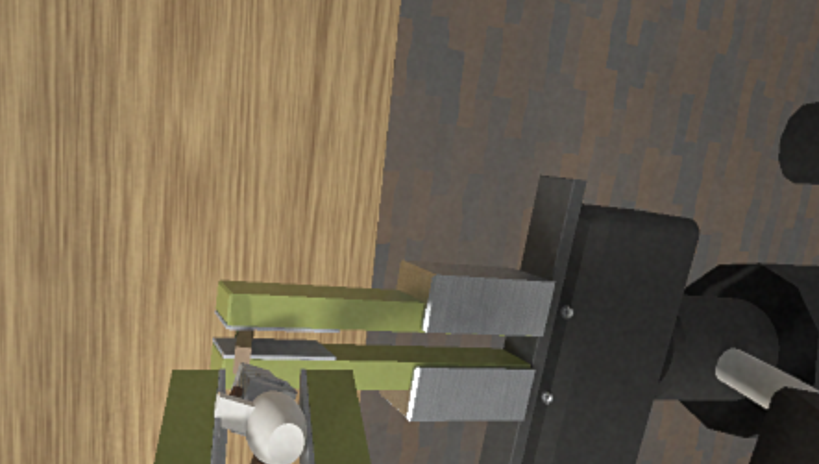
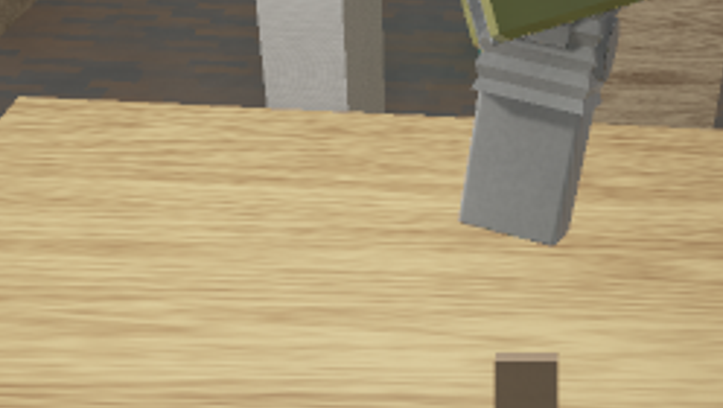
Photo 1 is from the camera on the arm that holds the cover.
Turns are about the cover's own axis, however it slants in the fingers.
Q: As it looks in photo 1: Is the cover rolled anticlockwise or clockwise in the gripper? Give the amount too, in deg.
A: 18.4 deg clockwise

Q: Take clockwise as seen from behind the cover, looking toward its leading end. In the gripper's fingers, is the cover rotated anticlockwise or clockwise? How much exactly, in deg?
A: 18.4 deg clockwise

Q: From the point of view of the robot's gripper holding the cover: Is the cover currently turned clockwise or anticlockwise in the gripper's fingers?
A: clockwise
